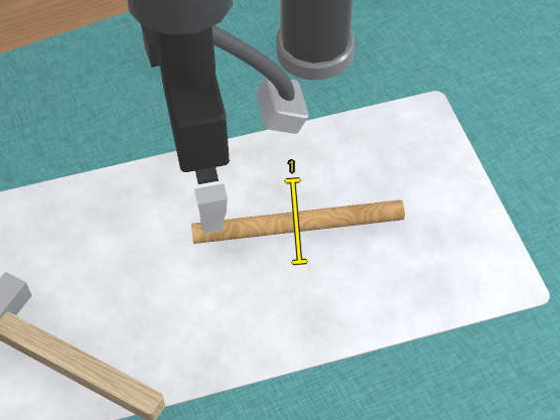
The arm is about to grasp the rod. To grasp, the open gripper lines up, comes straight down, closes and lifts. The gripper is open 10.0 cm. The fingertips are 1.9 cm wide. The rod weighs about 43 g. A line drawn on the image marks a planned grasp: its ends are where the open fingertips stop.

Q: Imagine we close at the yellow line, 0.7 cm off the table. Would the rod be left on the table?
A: No.
